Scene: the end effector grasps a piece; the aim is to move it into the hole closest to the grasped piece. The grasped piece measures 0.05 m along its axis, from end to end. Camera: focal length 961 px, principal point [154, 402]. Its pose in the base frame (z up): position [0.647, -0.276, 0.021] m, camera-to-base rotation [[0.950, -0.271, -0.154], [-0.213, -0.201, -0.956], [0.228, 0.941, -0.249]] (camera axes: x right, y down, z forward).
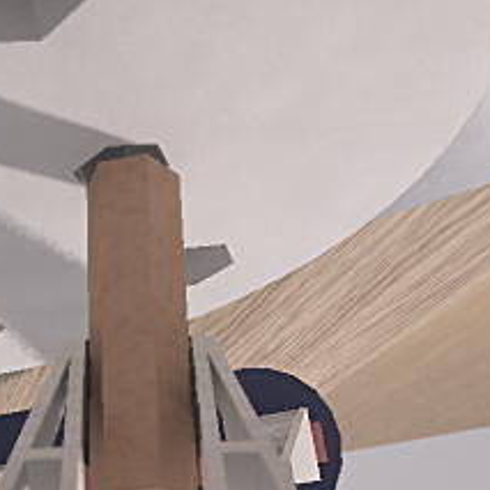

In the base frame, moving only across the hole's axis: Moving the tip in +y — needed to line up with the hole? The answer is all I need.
Yes
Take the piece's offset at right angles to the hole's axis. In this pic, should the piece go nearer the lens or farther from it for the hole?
Nearer
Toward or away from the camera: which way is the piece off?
Away from the camera
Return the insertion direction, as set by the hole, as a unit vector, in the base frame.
[0.00, 0.00, -1.00]
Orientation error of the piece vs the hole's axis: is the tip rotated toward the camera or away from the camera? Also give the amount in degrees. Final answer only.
Away, 8°
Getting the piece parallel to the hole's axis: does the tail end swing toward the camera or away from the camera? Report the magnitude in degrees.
Away, 8°
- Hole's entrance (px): [121, 169]
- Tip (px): [132, 182]
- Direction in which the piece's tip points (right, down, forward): [-0.04, -0.93, 0.38]
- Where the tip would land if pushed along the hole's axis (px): [130, 172]
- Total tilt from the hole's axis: 13°
